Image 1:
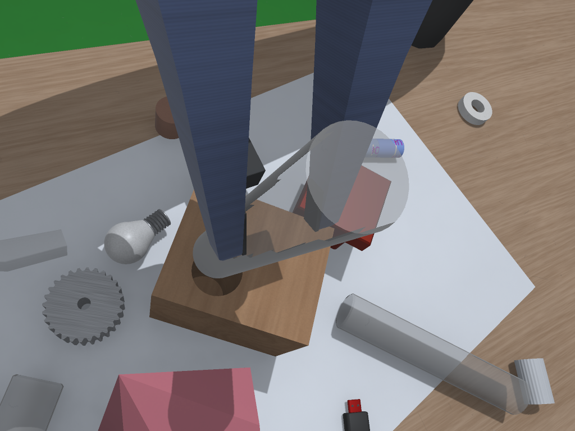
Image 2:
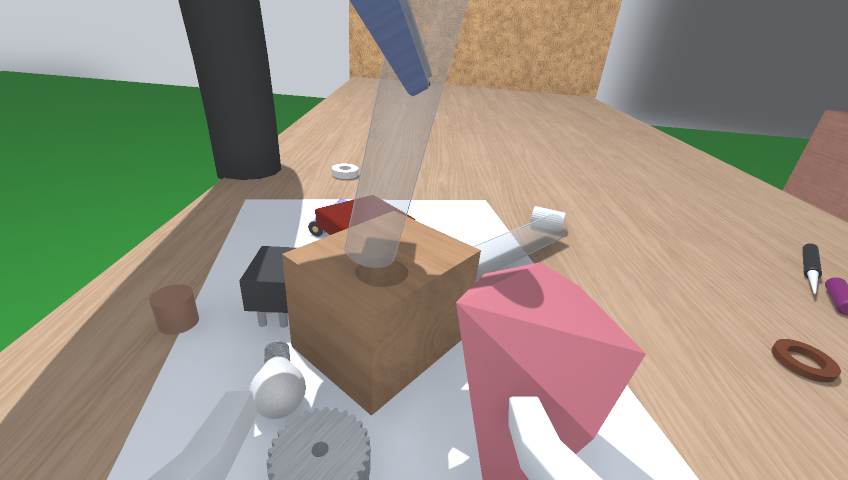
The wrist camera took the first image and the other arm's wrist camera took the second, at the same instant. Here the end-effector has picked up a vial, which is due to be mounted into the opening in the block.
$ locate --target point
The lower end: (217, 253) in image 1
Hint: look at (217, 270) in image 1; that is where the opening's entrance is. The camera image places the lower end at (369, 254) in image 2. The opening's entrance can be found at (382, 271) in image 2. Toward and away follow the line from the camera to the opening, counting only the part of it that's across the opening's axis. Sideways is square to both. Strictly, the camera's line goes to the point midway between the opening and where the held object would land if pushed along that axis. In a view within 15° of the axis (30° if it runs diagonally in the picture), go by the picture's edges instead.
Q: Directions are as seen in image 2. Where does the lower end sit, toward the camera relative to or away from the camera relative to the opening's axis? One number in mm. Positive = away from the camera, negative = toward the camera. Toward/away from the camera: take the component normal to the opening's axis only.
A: 2

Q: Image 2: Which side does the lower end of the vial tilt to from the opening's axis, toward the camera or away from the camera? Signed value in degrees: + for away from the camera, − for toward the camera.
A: 1

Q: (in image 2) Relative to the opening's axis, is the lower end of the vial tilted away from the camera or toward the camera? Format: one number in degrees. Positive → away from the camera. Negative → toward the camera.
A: 1

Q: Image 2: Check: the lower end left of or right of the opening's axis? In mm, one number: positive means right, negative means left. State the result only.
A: -6

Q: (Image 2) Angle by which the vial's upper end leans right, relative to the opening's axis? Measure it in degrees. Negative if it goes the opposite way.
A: 11

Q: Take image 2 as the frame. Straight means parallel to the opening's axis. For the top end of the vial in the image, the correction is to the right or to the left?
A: left
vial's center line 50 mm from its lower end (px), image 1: (247, 237)
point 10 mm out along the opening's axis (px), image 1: (220, 265)
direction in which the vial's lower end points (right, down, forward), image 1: [-0.36, 0.20, 0.91]
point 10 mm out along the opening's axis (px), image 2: (382, 252)
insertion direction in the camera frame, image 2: [-0.08, 0.87, 0.48]
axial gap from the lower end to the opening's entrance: 8 mm
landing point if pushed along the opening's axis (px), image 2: (369, 269)
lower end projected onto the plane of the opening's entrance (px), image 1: (215, 258)

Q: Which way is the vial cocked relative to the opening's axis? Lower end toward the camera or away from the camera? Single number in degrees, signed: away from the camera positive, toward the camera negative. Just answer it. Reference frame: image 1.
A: 7
